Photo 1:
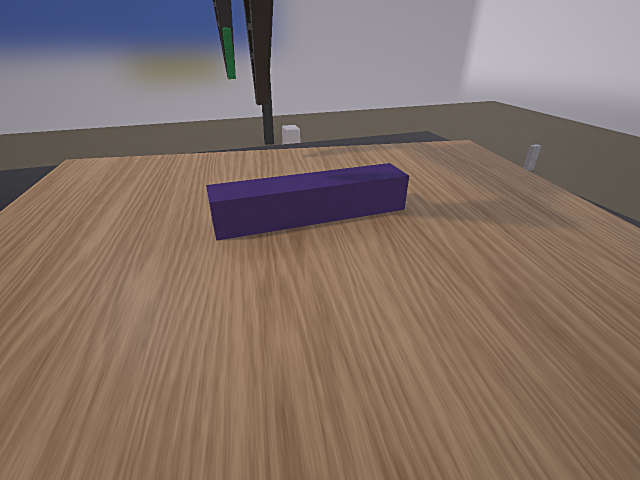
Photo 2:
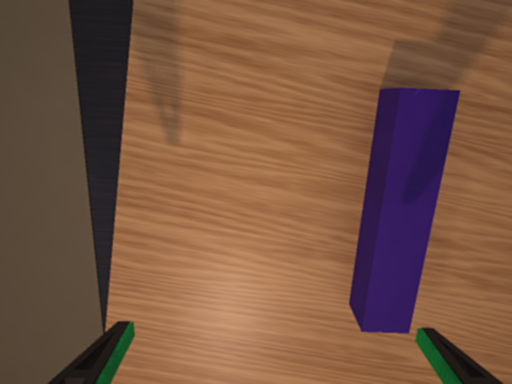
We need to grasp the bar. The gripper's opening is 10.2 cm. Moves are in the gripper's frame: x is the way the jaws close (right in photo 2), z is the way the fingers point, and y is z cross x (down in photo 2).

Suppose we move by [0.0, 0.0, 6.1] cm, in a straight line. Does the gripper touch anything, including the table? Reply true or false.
true

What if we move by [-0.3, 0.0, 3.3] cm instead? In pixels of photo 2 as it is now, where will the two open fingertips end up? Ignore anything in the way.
[153, 278] and [375, 284]

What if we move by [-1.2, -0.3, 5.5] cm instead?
[149, 250] and [344, 255]
